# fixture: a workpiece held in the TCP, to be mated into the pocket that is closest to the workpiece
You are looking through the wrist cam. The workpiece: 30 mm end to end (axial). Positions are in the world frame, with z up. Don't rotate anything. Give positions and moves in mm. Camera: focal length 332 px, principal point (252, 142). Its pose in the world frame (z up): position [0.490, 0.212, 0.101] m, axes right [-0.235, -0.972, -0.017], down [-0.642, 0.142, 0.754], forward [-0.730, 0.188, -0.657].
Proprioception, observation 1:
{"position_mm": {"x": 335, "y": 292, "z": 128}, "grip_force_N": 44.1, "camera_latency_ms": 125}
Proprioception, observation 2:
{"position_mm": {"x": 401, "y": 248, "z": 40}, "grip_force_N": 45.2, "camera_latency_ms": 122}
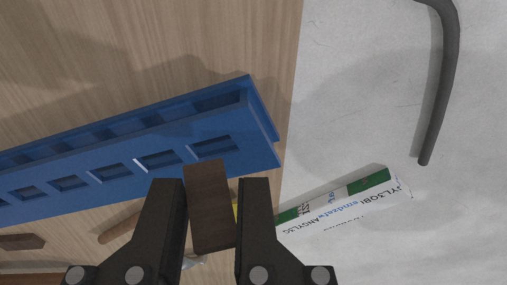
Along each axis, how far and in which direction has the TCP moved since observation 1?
{"x": 66, "y": -44, "z": -88}
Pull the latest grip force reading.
45.2 N
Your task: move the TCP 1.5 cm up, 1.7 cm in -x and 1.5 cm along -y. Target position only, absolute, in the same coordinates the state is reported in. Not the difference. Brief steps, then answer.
Now at {"x": 401, "y": 248, "z": 40}
Move by {"x": -17, "y": -15, "z": 15}
x: 401 - 17 = 384
y: 248 - 15 = 233
z: 40 + 15 = 55
Answer: {"x": 384, "y": 233, "z": 55}
